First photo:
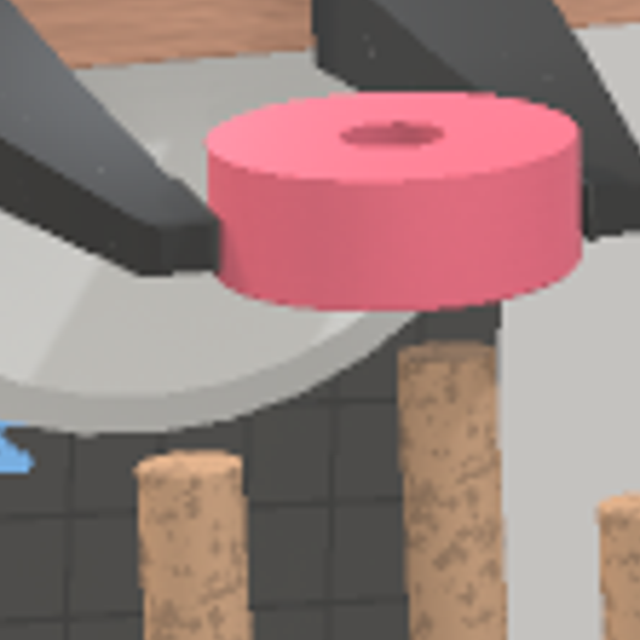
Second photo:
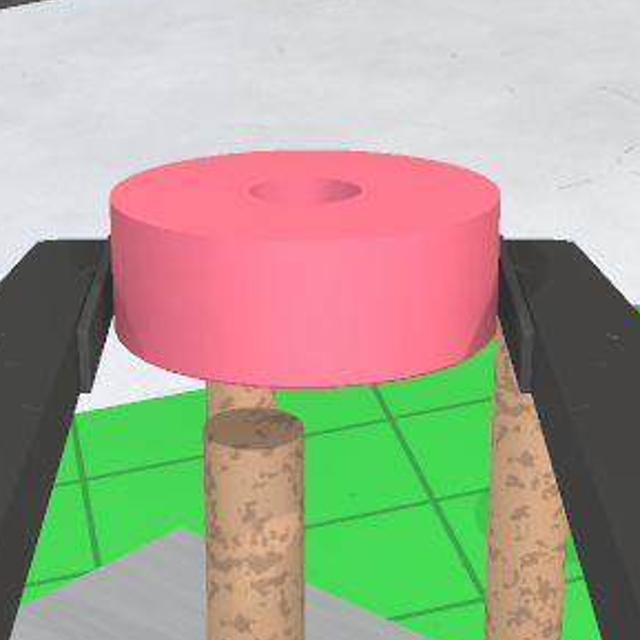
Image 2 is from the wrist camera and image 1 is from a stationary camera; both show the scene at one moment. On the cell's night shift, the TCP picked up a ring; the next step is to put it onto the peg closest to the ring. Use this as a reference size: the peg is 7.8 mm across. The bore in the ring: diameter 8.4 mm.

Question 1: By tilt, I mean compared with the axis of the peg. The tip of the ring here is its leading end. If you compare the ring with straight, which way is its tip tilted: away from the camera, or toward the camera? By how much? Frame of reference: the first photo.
Away from the camera, 3 degrees

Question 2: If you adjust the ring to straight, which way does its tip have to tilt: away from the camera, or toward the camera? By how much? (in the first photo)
Toward the camera, 3 degrees

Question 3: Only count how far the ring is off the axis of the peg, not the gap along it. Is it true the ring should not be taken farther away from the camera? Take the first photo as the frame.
No

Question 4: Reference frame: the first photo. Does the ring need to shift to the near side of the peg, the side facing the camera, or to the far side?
far

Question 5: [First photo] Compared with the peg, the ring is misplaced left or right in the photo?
Left

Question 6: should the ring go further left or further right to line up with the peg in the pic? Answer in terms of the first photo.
further right
